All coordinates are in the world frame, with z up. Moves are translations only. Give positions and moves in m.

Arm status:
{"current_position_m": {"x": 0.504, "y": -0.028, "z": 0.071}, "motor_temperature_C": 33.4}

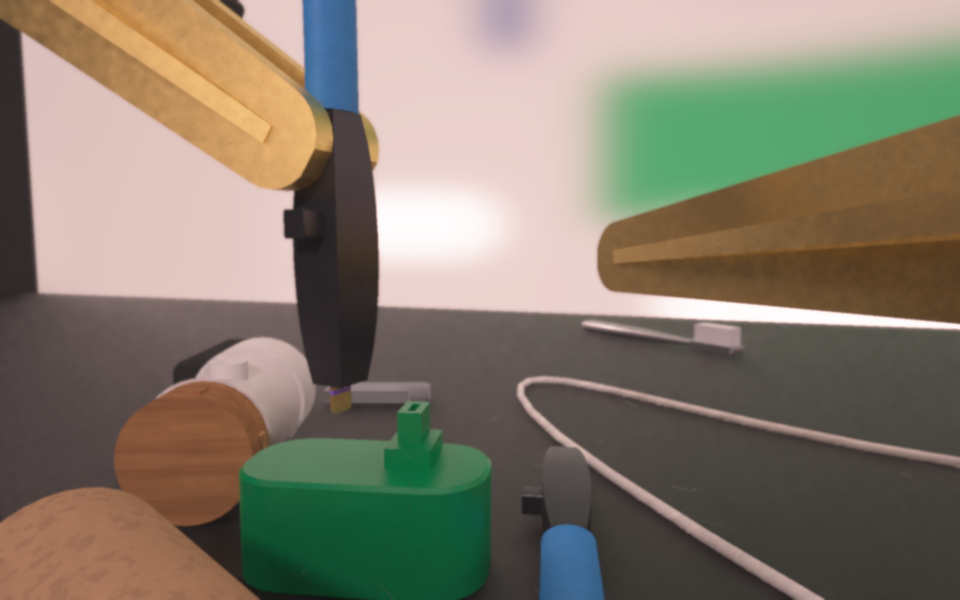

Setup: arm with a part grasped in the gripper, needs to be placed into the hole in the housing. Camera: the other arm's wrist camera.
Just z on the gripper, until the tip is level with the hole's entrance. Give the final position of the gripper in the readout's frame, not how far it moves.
{"x": 0.504, "y": -0.028, "z": 0.069}
